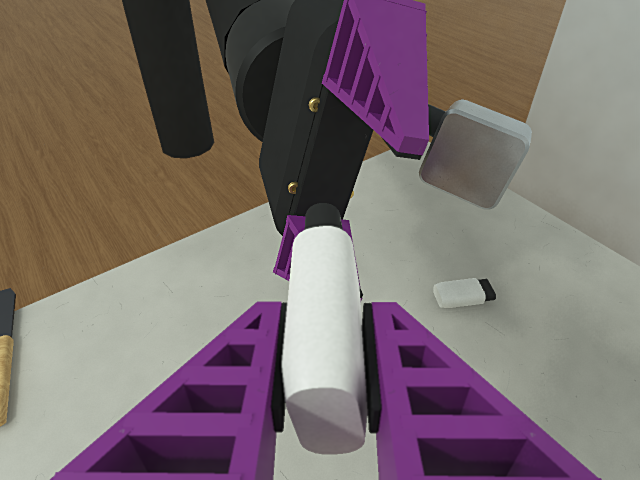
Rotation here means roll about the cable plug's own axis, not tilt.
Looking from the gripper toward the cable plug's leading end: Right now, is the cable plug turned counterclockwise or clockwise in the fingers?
Counterclockwise
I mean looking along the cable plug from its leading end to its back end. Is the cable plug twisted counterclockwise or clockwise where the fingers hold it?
Clockwise
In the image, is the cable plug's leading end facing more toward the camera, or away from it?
Away
